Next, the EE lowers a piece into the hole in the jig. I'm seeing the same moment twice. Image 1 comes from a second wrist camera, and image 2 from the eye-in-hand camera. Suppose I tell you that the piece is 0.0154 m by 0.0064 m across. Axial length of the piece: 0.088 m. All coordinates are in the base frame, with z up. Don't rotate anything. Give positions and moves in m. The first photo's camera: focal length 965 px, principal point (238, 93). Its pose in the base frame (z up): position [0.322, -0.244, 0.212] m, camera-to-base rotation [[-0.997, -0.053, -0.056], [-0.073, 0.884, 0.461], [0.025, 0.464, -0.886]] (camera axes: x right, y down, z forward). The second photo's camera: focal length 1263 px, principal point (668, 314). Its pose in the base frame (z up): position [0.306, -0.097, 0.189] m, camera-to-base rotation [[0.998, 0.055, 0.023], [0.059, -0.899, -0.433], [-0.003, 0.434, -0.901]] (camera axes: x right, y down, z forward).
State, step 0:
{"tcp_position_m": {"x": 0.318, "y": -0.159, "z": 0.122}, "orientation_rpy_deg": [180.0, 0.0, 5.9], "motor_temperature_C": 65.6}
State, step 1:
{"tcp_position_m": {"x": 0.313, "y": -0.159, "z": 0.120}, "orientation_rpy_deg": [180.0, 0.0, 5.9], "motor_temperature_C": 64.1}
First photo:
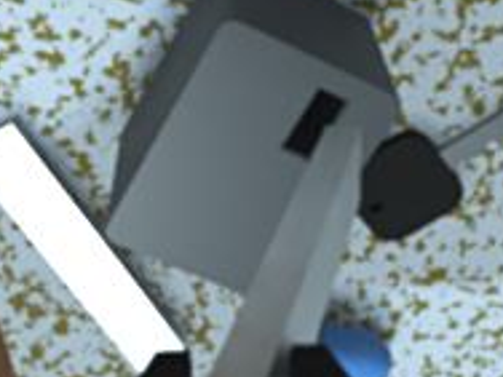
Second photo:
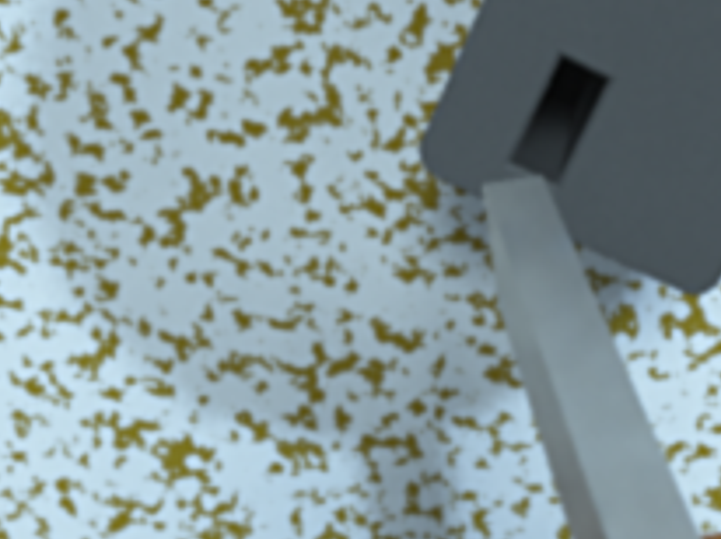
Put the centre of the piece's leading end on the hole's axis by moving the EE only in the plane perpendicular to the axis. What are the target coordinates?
{"x": 0.315, "y": -0.153, "z": 0.120}
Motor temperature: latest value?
64.1 C
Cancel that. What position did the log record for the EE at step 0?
{"x": 0.318, "y": -0.159, "z": 0.122}
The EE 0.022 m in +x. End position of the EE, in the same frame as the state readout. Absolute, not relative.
{"x": 0.335, "y": -0.159, "z": 0.120}
